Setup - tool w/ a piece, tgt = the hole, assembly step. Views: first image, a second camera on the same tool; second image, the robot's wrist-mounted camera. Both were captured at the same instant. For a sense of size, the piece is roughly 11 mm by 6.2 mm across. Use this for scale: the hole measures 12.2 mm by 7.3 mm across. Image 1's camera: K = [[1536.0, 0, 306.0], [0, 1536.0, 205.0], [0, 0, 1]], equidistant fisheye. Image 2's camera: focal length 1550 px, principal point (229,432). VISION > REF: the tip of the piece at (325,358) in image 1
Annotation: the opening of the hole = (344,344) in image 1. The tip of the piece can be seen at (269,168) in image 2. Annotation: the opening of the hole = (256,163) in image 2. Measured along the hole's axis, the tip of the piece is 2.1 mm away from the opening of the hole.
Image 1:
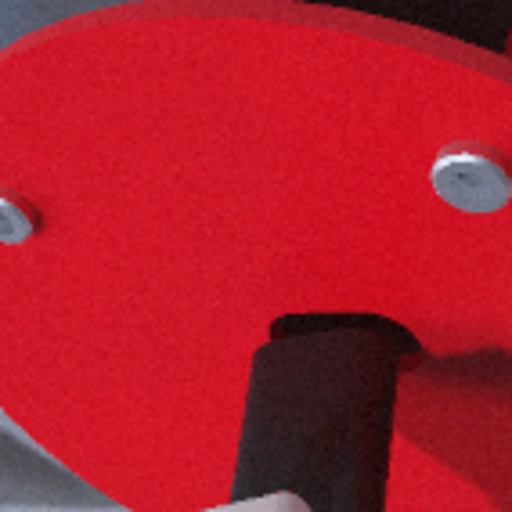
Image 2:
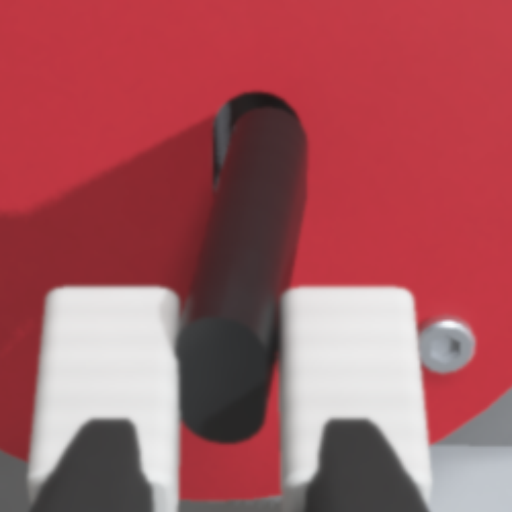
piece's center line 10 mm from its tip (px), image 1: (309,479)
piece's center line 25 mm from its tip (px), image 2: (225,362)
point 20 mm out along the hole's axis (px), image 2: (249,270)
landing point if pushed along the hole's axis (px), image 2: (269,158)
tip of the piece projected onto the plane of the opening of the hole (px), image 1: (334,335)
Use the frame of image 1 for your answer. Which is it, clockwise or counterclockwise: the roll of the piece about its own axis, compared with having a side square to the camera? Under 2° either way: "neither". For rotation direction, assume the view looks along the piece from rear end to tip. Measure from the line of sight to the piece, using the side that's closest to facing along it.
counterclockwise
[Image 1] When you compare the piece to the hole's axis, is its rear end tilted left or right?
right
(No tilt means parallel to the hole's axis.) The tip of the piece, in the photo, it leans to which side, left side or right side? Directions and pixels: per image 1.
left
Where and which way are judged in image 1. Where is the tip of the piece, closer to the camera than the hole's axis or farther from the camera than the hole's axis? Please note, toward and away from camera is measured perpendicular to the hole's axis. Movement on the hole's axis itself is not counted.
closer
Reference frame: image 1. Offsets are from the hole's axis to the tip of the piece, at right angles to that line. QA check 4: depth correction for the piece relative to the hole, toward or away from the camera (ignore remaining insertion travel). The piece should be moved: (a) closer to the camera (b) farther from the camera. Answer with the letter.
b
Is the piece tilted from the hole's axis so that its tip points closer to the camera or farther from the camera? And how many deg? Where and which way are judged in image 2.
closer, 10°
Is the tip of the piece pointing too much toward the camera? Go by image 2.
Yes
